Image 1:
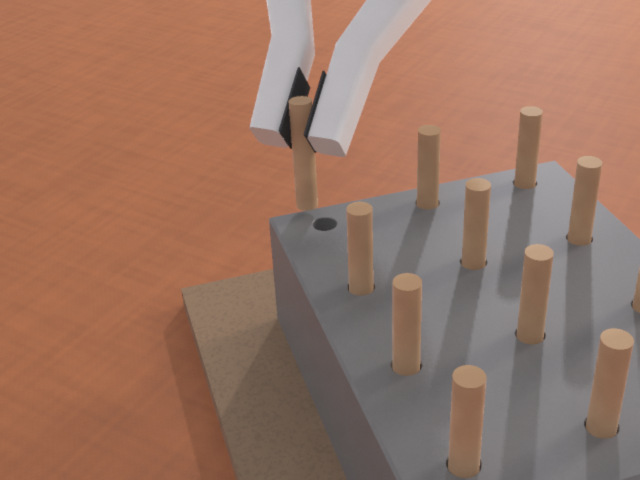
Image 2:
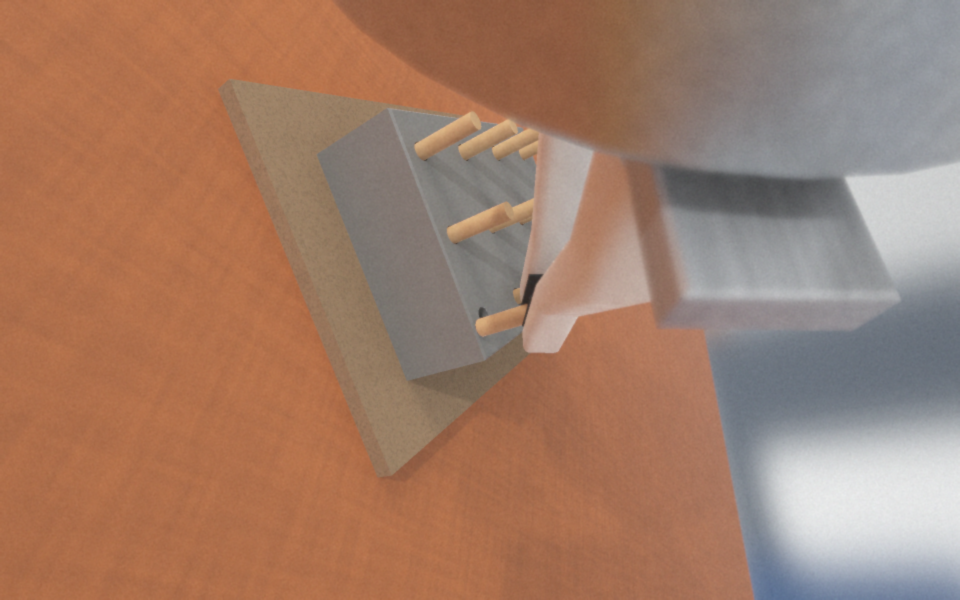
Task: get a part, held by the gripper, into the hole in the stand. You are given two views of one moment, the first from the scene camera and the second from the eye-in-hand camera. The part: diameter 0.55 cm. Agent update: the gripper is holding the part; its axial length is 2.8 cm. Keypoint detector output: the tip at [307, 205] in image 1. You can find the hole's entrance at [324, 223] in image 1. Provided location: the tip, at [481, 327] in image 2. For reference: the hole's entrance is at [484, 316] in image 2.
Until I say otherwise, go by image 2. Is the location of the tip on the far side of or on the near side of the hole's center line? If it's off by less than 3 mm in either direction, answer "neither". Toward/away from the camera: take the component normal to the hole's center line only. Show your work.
Image 2: tip at [481, 327], hole at [484, 316]
Image 1: tip at [307, 205], hole at [324, 223]
Let g be the gap along the axis, d the offset away from image 2's camera, and s the offset downward in image 2
s ≈ 3.2 mm
In image 2 it looks -1.9 mm out along the axis: 0.86 g + 0.51 d - 0.01 s = -1.9
In image 1 it looks 4.8 mm out along the axis: 0.84 g - 0.54 d - 0.08 s = 4.8
Solving: g = 1.8 mm, d = -6.6 mm
=> Near side
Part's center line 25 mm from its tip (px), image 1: [301, 113]
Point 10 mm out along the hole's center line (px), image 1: [322, 189]
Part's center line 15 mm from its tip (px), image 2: [522, 315]
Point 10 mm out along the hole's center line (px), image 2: [511, 307]
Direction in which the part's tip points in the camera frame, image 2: [-0.78, 0.26, 0.57]
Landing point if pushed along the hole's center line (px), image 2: [476, 329]
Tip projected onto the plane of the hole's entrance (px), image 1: [307, 211]
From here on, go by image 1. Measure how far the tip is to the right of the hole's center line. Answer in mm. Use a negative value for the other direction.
-4.1
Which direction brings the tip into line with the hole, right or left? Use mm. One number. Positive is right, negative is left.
4.1
